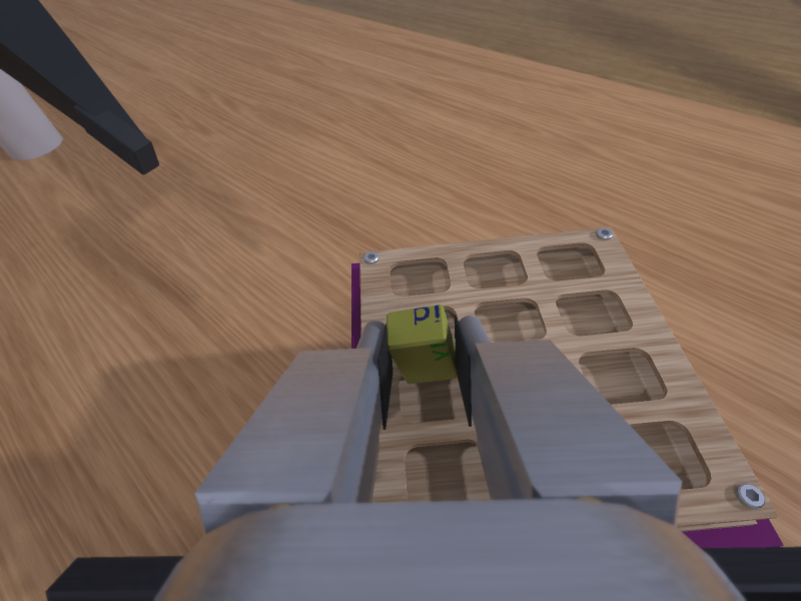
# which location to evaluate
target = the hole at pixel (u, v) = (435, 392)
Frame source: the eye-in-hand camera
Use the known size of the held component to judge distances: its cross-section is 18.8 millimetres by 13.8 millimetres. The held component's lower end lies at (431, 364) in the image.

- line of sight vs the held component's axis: 28 degrees
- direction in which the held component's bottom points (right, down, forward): [0.25, 0.56, 0.79]
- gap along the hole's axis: 1.9 mm
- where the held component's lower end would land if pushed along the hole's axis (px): (431, 367)
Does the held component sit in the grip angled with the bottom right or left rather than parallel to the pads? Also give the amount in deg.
right, 10 degrees
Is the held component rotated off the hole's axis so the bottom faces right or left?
right
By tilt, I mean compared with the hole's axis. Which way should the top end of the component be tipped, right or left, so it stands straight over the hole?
It should be tipped right.
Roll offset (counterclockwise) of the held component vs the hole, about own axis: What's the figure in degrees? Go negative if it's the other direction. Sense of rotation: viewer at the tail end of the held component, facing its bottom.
-4
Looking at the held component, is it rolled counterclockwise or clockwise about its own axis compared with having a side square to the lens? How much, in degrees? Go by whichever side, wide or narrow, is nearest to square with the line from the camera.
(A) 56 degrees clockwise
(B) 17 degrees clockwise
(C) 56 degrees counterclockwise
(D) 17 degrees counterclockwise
B
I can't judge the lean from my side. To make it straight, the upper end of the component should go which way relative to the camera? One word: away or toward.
away
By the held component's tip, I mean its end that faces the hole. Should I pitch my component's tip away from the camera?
No.
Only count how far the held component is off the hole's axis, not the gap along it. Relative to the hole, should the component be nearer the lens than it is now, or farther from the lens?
Nearer
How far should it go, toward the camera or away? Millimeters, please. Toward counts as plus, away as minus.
+10.2 mm
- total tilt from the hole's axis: 10 degrees
